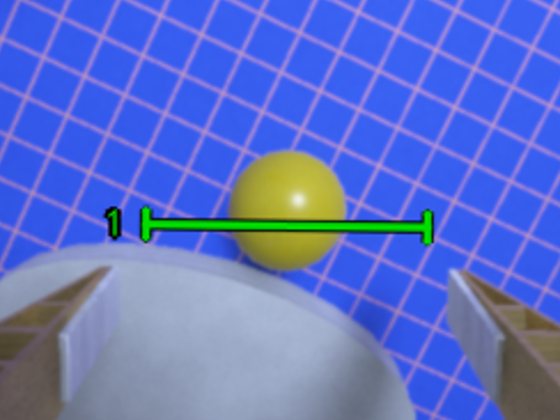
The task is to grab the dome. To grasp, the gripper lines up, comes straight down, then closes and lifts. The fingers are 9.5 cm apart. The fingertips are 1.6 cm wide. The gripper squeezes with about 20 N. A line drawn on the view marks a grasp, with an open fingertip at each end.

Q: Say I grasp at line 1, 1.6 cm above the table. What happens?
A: It slips out of the fingers as they lift.
